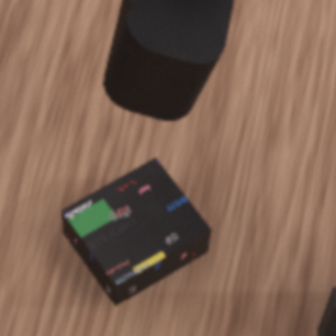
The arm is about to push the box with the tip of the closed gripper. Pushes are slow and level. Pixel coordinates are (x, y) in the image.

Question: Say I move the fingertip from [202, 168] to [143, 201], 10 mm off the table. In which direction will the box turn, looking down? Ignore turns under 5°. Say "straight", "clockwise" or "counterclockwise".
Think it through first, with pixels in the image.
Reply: In the image, it goes mostly left.
The center of mass is at [135, 231].
The push's line passes above the center of mass.
Pushing left, above the center of mass, turns it counterclockwise.
Answer: counterclockwise
